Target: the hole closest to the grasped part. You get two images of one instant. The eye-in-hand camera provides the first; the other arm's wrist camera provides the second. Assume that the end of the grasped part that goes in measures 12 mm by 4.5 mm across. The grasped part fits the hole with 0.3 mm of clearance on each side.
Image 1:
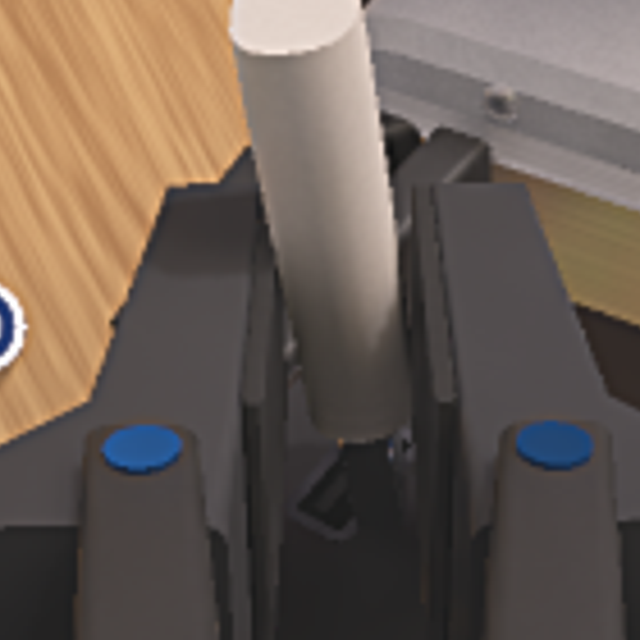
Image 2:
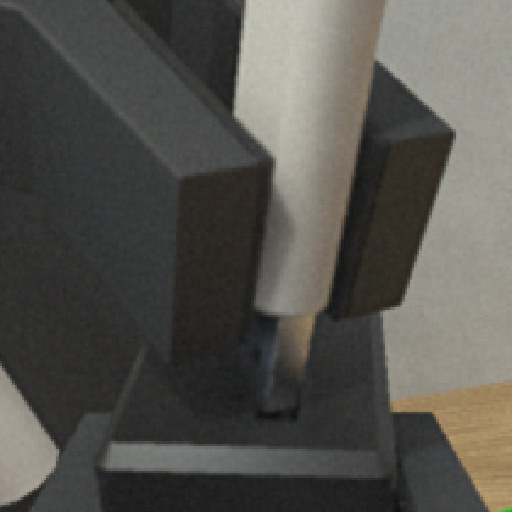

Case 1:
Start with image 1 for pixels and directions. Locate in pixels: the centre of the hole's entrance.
(355, 475)
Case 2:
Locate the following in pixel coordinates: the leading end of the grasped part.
(379, 480)
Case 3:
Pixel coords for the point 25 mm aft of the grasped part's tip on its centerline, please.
(343, 275)
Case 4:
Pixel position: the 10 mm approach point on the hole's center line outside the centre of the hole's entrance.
(354, 406)
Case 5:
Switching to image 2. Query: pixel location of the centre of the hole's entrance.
(279, 394)
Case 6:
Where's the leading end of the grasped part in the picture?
(256, 385)
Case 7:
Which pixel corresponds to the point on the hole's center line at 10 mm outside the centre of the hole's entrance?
(279, 316)
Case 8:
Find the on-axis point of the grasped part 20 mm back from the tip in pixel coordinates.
(281, 218)
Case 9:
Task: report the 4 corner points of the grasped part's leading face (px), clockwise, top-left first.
(216, 364), (247, 359), (298, 407), (265, 413)
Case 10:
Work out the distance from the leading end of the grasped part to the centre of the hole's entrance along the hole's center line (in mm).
1.2
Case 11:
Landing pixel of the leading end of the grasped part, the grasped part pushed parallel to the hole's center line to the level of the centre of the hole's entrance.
(256, 394)
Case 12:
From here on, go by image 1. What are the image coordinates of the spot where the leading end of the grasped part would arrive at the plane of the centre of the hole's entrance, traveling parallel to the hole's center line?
(379, 488)
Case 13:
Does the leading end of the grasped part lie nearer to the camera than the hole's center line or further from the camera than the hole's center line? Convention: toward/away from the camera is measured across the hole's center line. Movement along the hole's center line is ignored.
Nearer
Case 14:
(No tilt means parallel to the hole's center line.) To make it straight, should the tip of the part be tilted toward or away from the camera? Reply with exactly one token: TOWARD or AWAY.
AWAY
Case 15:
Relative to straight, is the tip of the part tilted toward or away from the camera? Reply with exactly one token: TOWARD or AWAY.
TOWARD
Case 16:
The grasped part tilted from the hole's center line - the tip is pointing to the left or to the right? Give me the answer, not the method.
Right
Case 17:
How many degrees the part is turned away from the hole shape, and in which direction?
34.4° counterclockwise
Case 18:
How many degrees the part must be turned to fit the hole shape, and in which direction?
34.4° clockwise
